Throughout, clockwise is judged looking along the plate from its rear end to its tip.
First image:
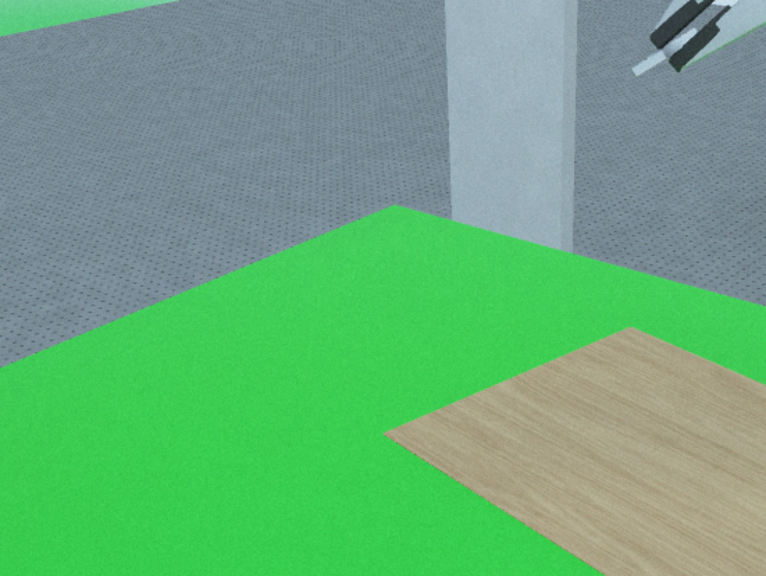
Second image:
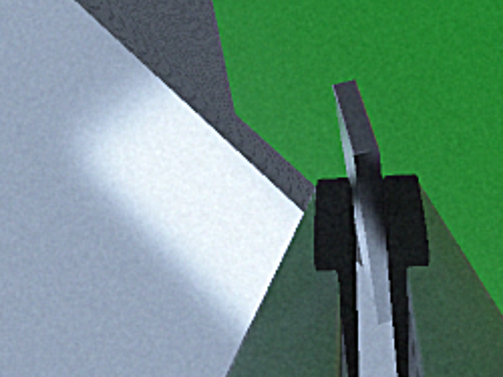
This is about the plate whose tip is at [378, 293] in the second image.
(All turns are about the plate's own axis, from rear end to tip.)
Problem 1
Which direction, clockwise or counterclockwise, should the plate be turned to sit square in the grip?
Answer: Clockwise
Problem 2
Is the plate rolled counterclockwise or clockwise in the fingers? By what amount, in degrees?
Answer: Counterclockwise, 12 degrees
